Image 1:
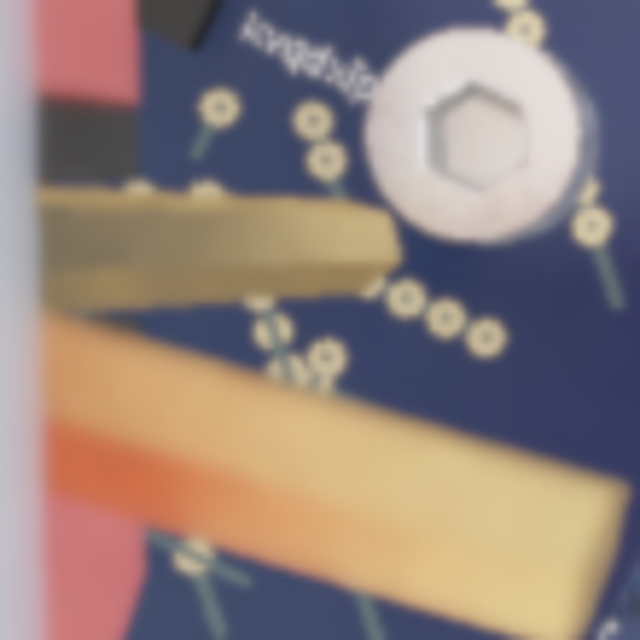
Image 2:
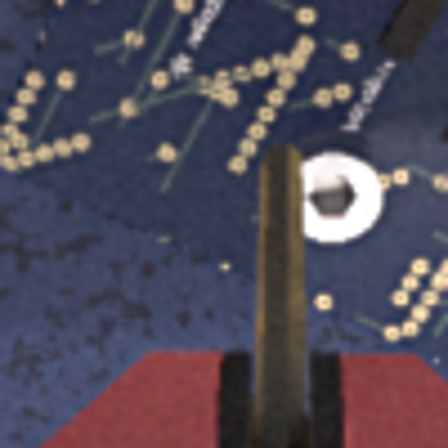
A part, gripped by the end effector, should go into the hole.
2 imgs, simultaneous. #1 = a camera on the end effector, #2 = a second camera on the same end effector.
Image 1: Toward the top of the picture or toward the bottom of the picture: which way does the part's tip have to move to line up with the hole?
up
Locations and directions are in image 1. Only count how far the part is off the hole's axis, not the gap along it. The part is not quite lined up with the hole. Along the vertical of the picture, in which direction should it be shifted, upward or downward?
Upward
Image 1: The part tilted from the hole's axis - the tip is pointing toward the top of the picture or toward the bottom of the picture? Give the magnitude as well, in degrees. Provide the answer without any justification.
up, 1.0 degrees
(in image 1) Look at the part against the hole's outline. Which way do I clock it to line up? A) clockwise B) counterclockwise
A
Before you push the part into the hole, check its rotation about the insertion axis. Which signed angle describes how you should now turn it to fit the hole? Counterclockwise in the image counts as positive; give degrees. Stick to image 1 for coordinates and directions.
-9.7°
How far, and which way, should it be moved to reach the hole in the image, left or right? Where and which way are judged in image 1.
4.5 mm right
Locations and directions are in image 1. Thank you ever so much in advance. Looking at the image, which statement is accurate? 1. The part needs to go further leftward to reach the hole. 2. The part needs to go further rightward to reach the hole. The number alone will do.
2
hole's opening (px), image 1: [472, 135]
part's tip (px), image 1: [357, 246]
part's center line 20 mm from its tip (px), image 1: [211, 248]
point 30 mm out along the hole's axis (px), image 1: [286, 88]
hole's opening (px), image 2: [332, 197]
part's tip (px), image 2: [281, 160]
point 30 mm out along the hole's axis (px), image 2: [347, 374]
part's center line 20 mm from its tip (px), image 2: [281, 266]
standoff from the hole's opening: 1.4 mm
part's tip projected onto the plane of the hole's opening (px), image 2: [281, 153]
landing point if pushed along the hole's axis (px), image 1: [365, 247]
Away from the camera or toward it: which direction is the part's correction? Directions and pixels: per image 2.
Away from the camera.
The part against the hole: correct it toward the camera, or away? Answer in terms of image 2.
away
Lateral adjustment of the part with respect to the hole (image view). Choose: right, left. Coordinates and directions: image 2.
Right
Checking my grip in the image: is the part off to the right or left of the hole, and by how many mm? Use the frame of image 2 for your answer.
Left, 4.4 mm
